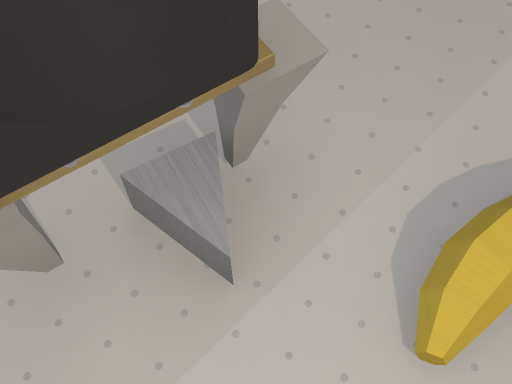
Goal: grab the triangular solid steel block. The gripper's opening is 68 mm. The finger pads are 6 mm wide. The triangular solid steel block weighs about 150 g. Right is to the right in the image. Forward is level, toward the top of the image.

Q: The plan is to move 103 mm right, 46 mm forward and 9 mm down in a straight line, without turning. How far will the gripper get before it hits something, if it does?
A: About 33 mm
